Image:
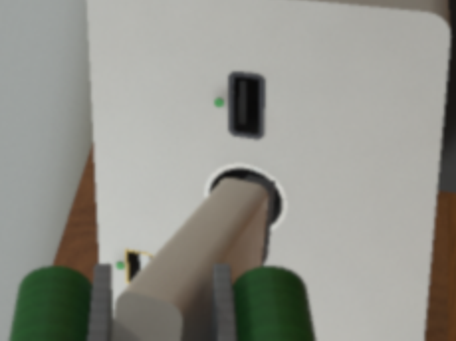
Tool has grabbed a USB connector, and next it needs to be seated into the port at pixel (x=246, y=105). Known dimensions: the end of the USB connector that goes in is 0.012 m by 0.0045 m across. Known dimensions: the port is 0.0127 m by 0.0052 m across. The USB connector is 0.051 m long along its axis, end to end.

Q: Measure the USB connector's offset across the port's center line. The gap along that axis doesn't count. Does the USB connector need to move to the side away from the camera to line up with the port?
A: Yes
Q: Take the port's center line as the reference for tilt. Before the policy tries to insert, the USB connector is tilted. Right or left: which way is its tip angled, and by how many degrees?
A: Right, 9 degrees
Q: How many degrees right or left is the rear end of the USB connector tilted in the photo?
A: 9° left.
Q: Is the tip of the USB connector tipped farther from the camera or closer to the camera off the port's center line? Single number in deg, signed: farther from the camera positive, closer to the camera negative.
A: 18
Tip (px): (257,216)
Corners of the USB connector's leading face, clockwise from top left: (247,174), (276,180), (267,259), (239,251)
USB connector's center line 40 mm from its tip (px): (176,335)
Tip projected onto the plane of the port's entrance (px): (289,84)
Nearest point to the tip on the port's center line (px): (204,239)
